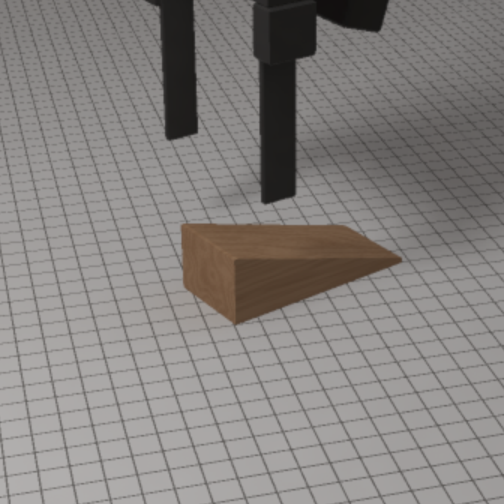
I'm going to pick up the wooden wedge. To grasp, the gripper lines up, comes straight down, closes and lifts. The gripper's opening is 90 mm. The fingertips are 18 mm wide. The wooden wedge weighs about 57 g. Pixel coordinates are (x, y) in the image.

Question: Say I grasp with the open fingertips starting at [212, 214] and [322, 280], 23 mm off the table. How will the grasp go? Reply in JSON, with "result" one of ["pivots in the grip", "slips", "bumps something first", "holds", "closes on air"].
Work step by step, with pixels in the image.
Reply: Way in: clear.
The fingers overlap it by 6 mm from their tips.
Width at the pads: 46 mm
Once gripped, the pads press on it head-on.
Weight: about 57 g
Center of mass: [270, 262], 5 mm horizontally from the middle of where it's gripped
The pads can hold that.
Answer: {"result": "holds"}
